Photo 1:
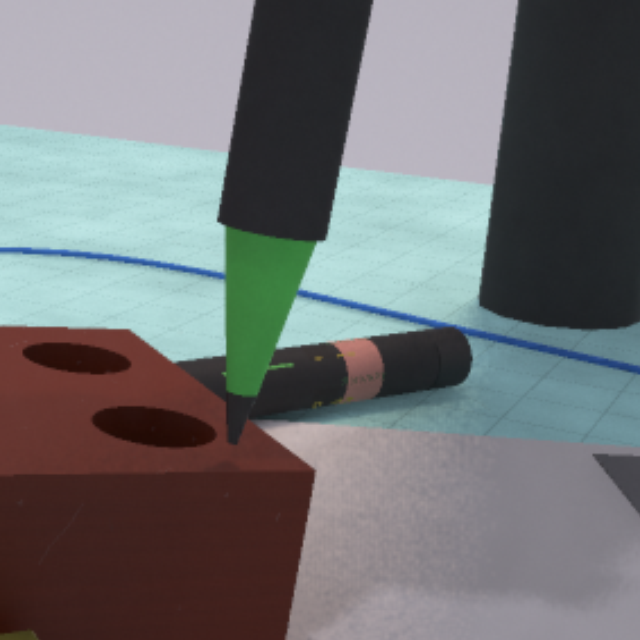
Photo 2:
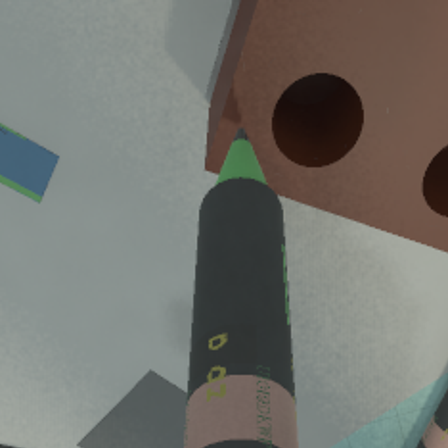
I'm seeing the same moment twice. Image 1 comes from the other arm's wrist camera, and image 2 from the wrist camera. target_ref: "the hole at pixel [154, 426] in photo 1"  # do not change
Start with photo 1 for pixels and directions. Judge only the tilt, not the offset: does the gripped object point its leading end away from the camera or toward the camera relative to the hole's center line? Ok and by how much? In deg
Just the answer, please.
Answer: toward, 2°

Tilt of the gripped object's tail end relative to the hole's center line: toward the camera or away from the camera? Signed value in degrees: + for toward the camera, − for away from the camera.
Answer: -2

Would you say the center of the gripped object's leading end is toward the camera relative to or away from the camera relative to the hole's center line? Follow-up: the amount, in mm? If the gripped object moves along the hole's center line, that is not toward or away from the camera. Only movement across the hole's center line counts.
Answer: toward, 12.9 mm

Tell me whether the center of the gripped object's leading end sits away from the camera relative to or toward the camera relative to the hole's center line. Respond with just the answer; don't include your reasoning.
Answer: toward

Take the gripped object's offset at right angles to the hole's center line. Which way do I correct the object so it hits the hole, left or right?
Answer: left

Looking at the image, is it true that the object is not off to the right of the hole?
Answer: No

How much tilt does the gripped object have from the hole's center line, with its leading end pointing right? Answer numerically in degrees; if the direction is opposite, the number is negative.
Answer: -2

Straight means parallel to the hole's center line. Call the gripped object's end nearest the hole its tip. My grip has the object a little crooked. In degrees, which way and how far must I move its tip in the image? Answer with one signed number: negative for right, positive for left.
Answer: -2°
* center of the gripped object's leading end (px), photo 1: [232, 442]
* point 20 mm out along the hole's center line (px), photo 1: [168, 318]
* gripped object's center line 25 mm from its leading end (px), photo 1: [258, 298]
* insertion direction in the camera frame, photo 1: [-0.12, 0.93, 0.33]
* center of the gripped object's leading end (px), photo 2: [241, 131]
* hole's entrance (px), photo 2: [317, 122]
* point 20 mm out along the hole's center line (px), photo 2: [323, 162]
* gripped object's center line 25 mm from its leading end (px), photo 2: [241, 187]
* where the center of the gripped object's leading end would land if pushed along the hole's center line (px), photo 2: [241, 125]
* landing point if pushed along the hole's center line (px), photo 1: [229, 460]
